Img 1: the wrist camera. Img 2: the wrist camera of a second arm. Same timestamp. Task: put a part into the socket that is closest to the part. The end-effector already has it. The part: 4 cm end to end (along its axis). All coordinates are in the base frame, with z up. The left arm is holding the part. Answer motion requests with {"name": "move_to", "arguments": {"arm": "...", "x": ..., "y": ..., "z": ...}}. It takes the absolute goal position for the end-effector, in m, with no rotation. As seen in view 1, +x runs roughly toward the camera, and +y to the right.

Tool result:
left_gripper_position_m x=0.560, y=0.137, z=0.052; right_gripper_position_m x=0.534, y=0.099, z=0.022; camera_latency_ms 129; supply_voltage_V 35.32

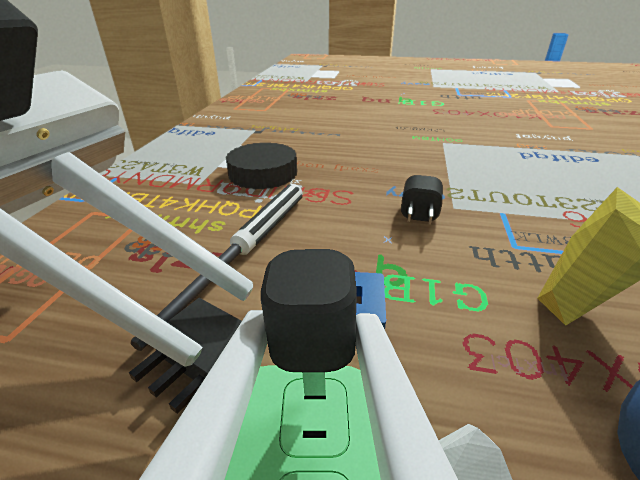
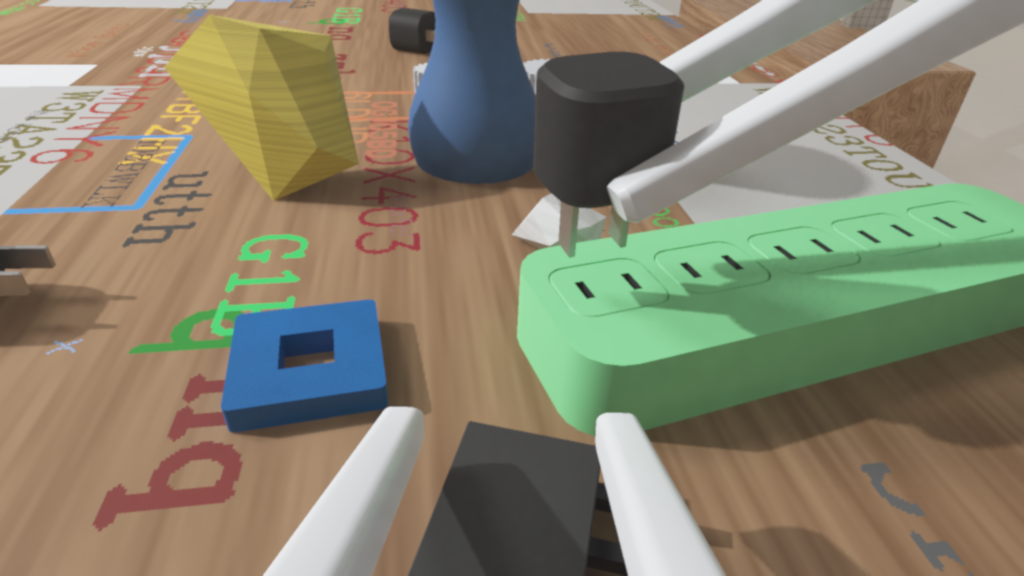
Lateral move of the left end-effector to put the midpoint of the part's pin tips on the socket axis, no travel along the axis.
{"name": "move_to", "arguments": {"arm": "left", "x": 0.566, "y": 0.137, "z": 0.052}}
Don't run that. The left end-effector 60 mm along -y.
{"name": "move_to", "arguments": {"arm": "left", "x": 0.560, "y": 0.077, "z": 0.052}}
